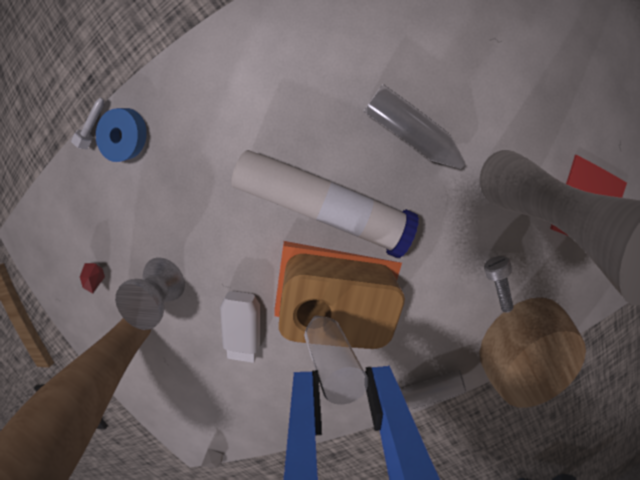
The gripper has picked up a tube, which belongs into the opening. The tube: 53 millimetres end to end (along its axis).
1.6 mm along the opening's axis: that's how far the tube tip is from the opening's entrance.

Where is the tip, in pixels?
[316, 319]
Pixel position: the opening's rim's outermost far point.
[315, 330]
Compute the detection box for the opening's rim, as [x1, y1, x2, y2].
[296, 301, 332, 330]
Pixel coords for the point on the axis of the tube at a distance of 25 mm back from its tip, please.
[328, 346]
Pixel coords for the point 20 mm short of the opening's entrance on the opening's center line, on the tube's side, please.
[316, 342]
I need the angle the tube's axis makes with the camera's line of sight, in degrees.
28
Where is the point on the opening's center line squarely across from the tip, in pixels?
[314, 318]
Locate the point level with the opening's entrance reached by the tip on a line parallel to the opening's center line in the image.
[316, 317]
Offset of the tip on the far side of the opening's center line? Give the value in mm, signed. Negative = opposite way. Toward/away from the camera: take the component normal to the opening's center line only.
0.5
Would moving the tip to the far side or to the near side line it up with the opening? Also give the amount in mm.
0.5 mm to the near side
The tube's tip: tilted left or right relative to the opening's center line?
left
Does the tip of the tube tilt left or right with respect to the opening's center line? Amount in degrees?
9 degrees left
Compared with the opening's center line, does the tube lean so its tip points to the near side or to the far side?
far side
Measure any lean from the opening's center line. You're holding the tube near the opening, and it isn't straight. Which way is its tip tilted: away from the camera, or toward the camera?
away
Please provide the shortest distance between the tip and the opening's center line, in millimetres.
1.2
